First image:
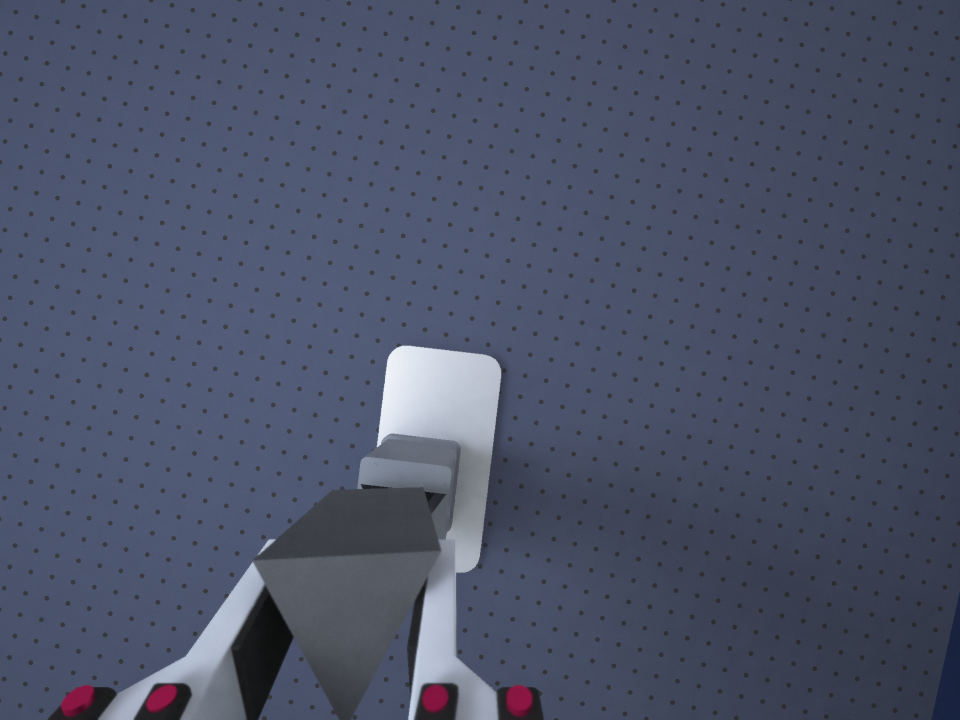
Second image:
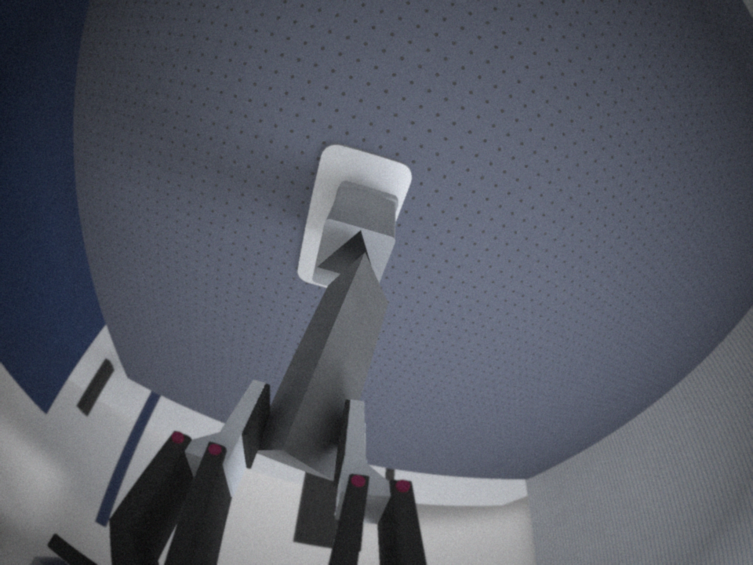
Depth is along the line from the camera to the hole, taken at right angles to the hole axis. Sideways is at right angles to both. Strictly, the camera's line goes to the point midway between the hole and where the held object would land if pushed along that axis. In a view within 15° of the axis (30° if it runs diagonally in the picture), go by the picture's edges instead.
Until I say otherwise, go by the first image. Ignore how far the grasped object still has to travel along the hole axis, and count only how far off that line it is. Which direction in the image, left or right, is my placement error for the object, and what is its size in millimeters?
Left, 9.0 mm
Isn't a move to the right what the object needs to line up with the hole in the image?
Yes
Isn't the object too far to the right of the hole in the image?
No
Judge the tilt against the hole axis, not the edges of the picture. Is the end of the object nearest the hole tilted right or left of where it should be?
left
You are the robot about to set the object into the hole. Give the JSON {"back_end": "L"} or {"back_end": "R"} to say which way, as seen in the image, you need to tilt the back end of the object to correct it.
{"back_end": "L"}
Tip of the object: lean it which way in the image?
Right
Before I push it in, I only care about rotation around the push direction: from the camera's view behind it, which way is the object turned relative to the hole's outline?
Counterclockwise
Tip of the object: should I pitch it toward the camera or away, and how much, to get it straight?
Toward, 11°
